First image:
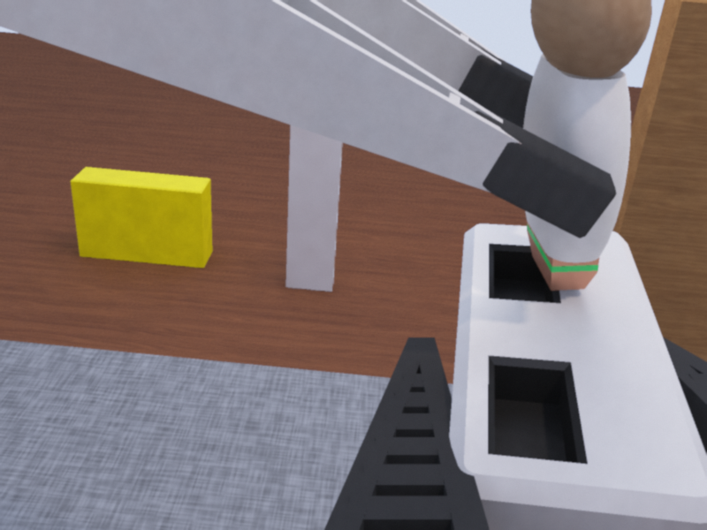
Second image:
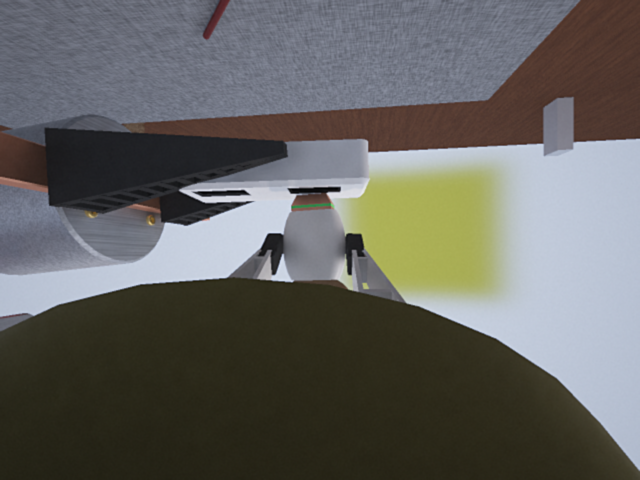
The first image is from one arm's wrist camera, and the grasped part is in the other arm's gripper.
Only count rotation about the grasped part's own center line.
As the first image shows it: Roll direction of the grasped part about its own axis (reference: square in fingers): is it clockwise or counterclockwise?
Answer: counterclockwise

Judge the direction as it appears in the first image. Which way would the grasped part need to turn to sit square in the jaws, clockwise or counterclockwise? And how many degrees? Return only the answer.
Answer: clockwise, 11°

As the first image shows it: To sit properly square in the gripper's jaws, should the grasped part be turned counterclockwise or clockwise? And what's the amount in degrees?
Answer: clockwise, 11°
